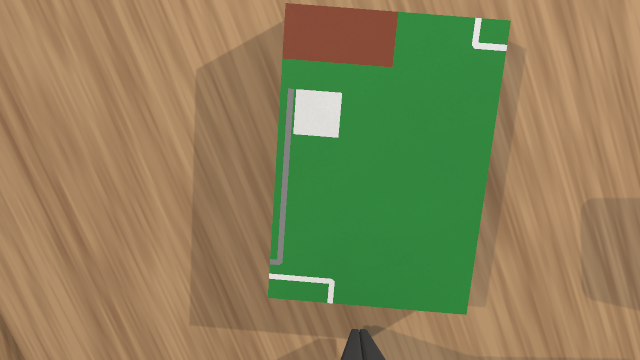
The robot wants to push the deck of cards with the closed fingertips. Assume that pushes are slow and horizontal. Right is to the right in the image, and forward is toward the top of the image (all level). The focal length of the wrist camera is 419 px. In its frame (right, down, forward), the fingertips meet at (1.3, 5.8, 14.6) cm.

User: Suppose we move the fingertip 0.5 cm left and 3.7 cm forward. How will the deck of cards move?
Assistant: It slides, and turns clockwise by about 5° (seen from above).
